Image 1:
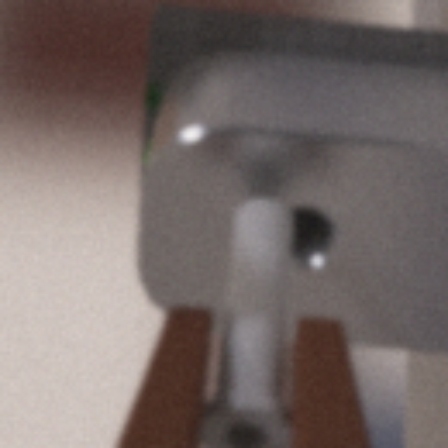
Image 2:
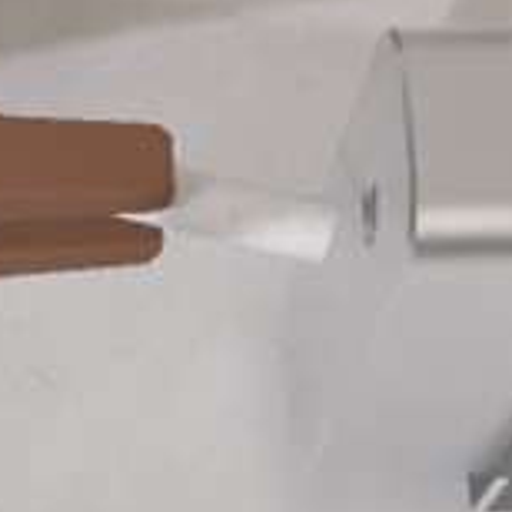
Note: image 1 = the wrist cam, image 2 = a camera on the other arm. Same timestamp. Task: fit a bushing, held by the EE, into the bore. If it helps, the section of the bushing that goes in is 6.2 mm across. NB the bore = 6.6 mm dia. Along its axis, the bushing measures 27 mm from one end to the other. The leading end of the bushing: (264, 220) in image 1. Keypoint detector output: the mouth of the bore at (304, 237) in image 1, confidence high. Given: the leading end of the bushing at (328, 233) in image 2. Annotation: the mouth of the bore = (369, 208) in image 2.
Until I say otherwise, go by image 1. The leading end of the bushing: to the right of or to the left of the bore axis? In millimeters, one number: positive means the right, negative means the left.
-4.4

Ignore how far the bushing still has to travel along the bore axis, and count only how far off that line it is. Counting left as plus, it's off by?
4.4 mm

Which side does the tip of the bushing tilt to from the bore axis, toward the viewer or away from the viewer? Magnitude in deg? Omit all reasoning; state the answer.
toward, 16°

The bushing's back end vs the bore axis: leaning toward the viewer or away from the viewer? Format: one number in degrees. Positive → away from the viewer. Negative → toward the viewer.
16

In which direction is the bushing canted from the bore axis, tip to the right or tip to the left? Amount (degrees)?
right, 1°

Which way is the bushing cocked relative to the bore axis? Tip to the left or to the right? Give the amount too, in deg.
right, 1°

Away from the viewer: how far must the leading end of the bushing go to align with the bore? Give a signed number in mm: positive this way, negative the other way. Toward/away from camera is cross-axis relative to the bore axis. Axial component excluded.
5.0

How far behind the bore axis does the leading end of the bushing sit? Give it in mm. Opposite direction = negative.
-5.0
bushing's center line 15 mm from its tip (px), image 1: (254, 329)
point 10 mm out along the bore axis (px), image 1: (304, 285)
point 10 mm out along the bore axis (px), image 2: (271, 210)
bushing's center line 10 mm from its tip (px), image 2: (229, 210)
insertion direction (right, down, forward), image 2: [1.00, -0.03, 0.03]
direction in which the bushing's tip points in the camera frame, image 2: [0.97, 0.24, -0.04]
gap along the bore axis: 5.3 mm
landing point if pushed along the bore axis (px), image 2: (382, 232)
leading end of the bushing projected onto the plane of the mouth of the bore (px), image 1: (265, 196)

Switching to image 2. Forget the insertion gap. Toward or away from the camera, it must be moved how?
Away from the camera
